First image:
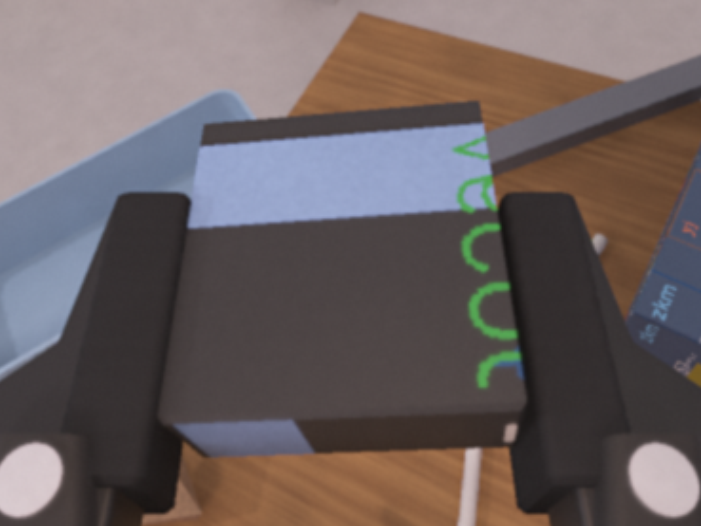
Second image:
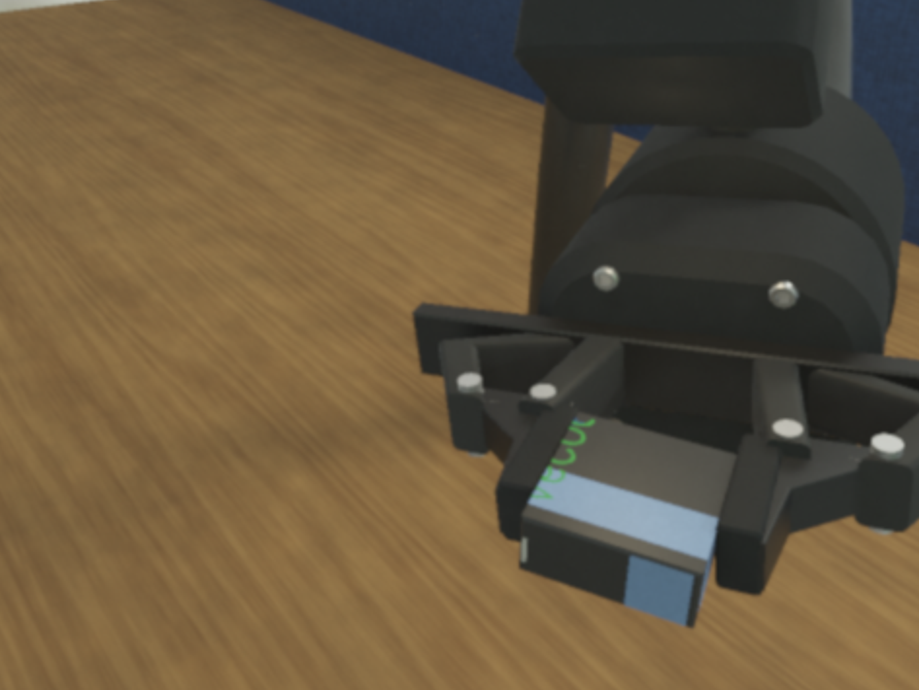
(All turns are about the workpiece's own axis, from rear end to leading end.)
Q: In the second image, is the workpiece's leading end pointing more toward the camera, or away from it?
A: Toward
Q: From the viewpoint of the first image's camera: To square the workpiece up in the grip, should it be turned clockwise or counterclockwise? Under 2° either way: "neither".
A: Clockwise
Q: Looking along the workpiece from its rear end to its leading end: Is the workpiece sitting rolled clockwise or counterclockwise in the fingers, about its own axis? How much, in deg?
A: 8° counterclockwise
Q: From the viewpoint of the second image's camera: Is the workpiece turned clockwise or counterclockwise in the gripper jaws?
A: Clockwise
